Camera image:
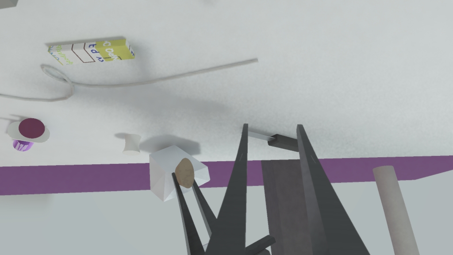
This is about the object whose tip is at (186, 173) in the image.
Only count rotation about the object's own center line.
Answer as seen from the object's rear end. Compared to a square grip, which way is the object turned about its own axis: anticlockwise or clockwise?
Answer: anticlockwise
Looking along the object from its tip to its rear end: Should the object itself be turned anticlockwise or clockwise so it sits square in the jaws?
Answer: anticlockwise
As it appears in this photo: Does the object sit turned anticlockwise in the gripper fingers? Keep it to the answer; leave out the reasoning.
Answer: no
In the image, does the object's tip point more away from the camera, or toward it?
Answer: toward
